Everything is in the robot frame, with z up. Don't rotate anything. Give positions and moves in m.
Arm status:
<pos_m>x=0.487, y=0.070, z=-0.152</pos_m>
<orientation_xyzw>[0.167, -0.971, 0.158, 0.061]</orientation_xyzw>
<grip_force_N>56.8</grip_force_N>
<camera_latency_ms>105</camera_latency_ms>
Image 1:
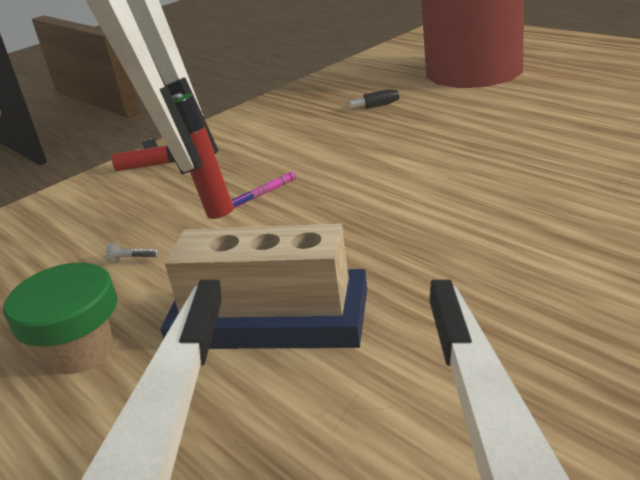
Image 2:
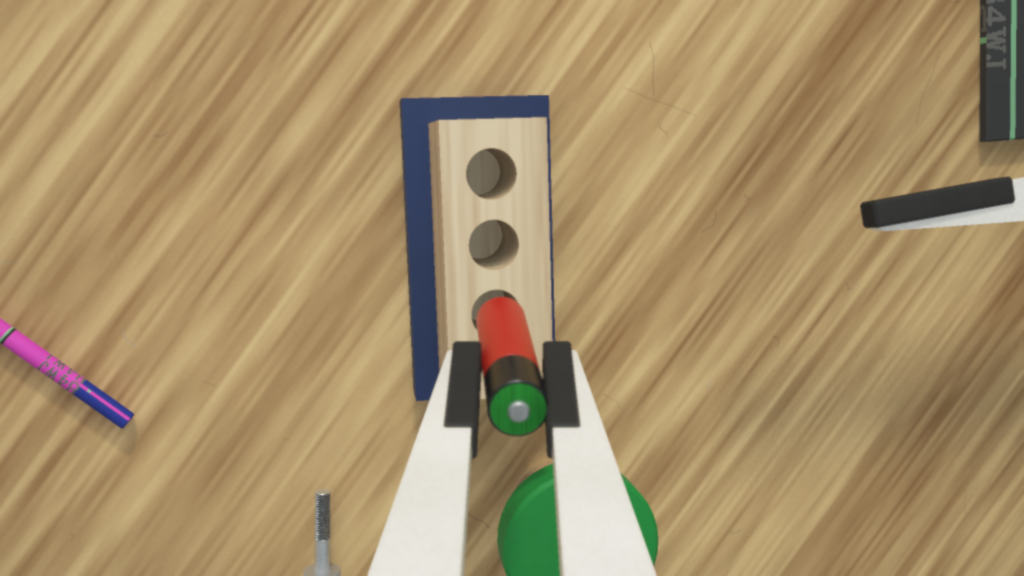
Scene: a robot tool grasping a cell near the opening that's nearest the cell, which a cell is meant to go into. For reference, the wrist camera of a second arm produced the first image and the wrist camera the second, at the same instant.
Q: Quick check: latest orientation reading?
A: [0.167, -0.971, 0.158, 0.061]
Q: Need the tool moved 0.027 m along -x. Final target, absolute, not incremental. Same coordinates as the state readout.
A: x=0.460, y=0.070, z=-0.152
